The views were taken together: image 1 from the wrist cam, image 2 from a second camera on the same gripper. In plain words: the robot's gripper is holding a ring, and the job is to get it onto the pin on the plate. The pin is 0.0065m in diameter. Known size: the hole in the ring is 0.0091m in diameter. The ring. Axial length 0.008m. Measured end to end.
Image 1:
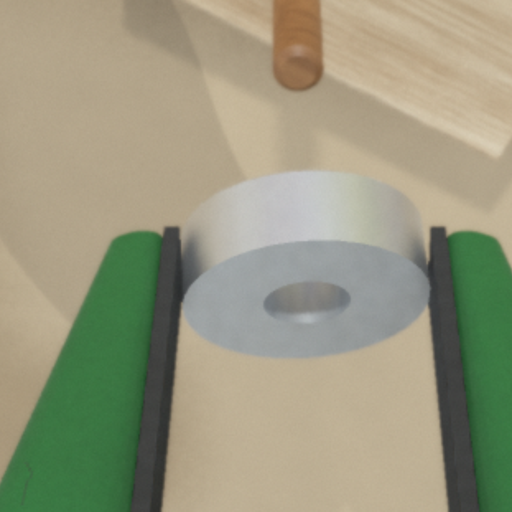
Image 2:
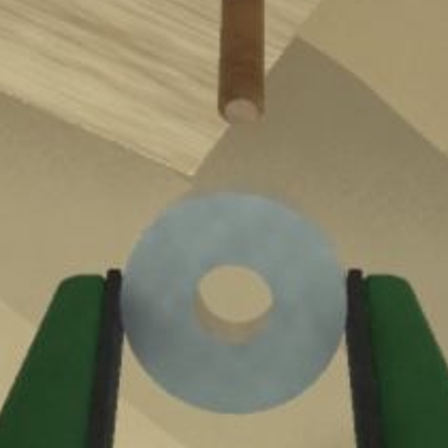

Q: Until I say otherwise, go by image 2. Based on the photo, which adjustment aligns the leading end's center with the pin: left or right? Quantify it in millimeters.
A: right, 0.1 mm
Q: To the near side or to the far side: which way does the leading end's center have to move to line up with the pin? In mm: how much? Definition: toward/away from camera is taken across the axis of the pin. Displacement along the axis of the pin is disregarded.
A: far side, 1.5 mm
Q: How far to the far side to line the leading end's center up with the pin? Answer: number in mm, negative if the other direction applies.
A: 1.5
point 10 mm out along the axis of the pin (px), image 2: (240,158)
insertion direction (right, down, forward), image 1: [-0.01, -0.38, 0.92]
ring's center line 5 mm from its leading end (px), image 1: (304,275)
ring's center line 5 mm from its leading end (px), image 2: (234,296)
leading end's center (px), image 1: (301,233)
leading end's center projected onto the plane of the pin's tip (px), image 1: (298,82)
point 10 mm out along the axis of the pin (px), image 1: (298,109)
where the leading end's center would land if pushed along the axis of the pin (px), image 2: (240,103)
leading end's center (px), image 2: (237,284)
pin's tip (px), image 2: (240,112)
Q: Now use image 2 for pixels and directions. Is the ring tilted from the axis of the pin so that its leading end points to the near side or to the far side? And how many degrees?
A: far side, 28°
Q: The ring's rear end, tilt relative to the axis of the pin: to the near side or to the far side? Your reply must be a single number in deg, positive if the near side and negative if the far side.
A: 28
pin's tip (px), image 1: (298,72)
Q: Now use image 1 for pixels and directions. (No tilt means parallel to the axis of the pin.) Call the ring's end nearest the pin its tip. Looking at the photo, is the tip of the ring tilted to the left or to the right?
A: To the left.
